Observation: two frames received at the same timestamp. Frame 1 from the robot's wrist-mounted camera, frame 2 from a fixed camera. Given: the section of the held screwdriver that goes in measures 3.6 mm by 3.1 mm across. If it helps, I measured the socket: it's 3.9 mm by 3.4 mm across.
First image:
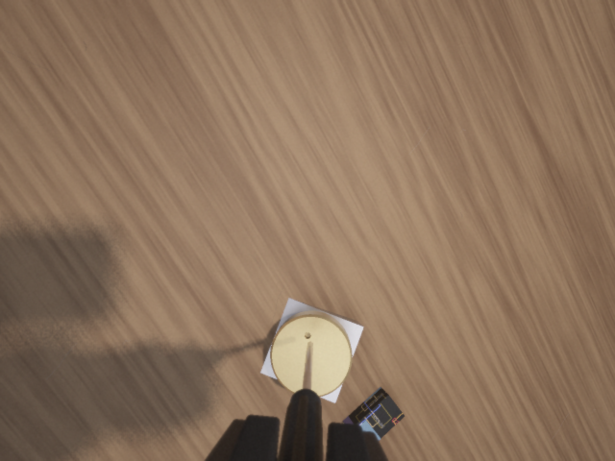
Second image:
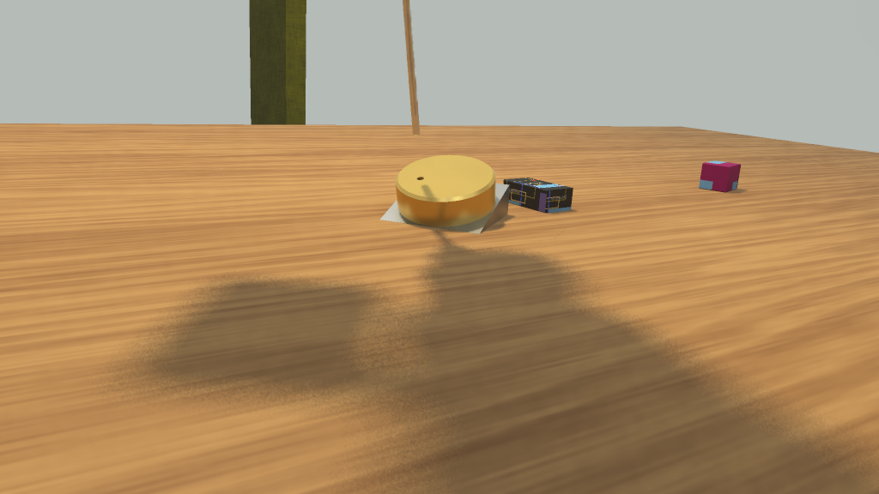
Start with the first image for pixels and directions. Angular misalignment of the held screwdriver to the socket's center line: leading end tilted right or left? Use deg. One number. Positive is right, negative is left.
-1
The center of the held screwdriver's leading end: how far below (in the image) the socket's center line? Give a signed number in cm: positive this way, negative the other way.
-0.04
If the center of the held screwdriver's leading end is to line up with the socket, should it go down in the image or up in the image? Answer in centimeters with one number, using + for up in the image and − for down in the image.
-0.04
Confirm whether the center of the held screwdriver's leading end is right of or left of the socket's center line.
Right
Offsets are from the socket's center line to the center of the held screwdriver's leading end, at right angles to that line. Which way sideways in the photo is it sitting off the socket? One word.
right
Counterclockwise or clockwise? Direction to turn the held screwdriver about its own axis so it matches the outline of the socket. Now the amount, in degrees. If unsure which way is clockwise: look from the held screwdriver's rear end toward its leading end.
Hard to tell from this view: somewhere between 40° clockwise and 0°. A closer look or another angle would help.
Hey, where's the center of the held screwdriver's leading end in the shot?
(310, 344)
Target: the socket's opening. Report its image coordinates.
(307, 335)
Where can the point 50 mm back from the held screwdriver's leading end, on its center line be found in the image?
(307, 374)
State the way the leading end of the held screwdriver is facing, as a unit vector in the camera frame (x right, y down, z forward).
[0.03, 0.05, 1.00]
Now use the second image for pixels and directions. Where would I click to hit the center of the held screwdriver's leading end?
(416, 134)
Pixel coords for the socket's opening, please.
(420, 178)
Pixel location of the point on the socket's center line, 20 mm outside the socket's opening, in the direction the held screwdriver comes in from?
(417, 141)
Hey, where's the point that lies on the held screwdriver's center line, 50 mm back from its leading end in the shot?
(408, 28)
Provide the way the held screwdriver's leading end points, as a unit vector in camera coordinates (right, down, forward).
[0.05, 0.85, 0.52]
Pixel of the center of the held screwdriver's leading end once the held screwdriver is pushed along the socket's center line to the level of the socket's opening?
(419, 176)
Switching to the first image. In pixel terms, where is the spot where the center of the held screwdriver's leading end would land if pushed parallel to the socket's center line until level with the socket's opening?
(311, 335)
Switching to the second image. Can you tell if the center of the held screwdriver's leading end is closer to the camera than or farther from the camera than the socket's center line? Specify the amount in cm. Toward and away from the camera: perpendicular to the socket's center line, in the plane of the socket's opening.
Farther, 0.25 cm
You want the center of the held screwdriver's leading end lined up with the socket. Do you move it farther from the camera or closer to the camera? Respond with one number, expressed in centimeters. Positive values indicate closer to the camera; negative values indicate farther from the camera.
0.25
